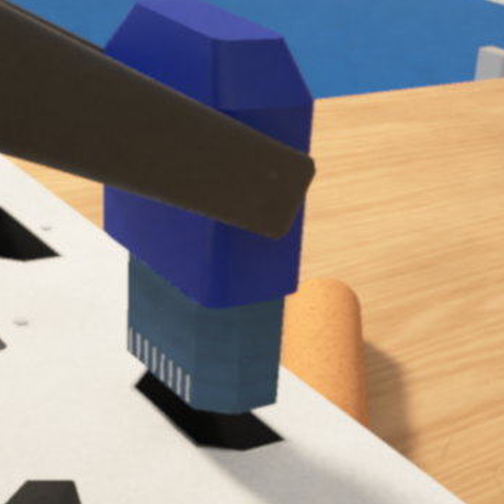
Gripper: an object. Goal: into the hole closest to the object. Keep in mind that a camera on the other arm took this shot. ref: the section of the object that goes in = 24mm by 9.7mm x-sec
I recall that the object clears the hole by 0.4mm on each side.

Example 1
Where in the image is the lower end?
(192,372)
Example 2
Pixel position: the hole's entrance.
(200,406)
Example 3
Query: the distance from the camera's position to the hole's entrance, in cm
16.3 cm
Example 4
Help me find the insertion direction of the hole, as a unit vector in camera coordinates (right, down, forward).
[-0.13, 0.87, 0.47]
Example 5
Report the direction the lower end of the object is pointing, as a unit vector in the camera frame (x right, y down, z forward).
[-0.13, 0.87, 0.47]
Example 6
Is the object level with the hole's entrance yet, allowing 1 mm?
no
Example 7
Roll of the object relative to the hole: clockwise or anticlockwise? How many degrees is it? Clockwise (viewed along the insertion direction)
0°
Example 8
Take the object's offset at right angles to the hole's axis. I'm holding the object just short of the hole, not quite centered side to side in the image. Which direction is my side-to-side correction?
Rightward.
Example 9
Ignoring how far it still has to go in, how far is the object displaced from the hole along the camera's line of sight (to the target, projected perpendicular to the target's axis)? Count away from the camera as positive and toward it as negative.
-2.2 mm
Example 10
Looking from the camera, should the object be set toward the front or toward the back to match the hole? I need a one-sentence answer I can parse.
It should be set toward the back.
